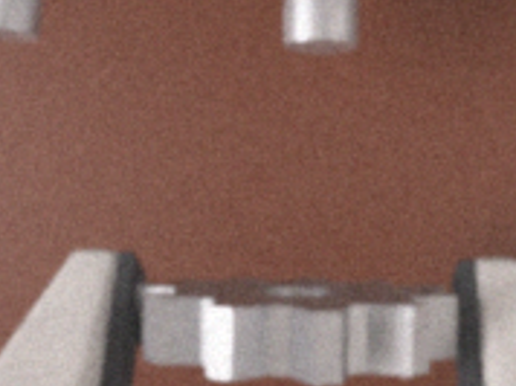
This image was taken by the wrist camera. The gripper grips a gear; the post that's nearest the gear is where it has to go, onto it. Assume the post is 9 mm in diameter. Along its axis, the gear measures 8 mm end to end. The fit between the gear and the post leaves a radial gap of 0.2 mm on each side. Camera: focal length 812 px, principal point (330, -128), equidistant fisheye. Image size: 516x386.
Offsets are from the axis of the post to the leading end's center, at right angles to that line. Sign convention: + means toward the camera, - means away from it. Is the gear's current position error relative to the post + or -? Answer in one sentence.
The error is -.

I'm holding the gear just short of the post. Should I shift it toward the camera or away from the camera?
I should shift it toward the camera.

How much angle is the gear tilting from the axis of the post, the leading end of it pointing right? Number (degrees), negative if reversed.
0.0

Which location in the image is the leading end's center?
(297, 291)

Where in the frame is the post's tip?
(320, 46)

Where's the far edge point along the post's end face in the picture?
(320, 53)

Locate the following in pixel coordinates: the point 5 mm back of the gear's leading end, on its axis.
(296, 331)

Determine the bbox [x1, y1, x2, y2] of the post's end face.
[283, 39, 357, 53]

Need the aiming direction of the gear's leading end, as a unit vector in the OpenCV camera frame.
[0.01, -0.92, 0.40]

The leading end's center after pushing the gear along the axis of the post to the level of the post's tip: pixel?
(301, 52)

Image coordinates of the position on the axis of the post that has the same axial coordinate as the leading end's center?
(317, 295)
